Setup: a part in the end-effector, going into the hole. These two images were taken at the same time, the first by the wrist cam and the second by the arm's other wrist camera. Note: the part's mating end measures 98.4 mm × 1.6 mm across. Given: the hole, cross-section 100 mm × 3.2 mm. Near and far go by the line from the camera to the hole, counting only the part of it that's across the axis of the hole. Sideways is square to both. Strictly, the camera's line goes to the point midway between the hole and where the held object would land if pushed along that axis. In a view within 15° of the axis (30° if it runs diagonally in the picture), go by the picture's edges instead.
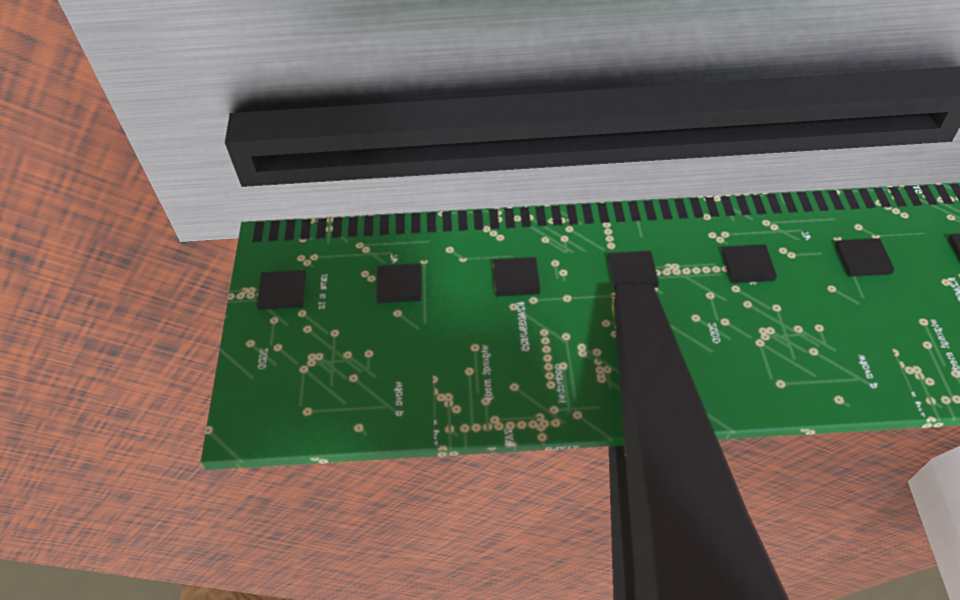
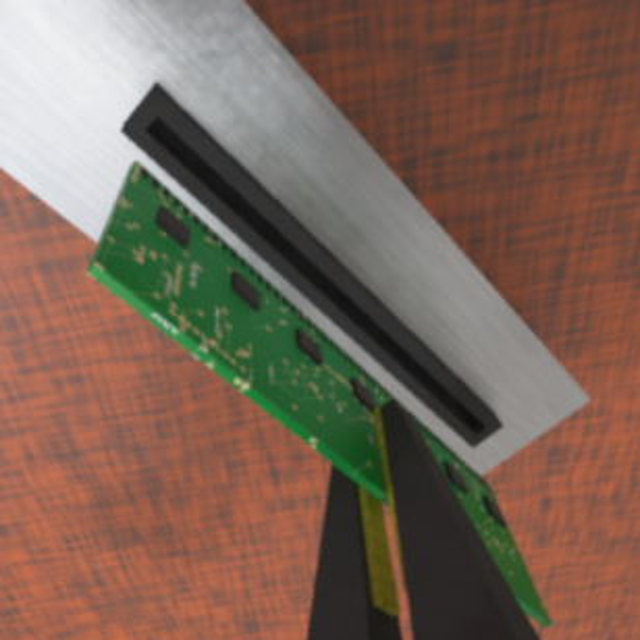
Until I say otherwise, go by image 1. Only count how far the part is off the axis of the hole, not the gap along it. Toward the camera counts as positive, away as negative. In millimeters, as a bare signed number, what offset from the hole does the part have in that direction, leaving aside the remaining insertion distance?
3.8

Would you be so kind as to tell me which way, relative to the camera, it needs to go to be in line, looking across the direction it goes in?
Away from the camera

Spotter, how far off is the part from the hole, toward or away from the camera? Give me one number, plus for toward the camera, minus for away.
+3.8 mm

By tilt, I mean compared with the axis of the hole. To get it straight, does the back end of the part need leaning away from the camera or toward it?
Away from the camera

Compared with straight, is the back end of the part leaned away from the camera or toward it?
Toward the camera

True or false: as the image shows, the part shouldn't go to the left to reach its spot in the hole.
False

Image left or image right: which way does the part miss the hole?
Image right
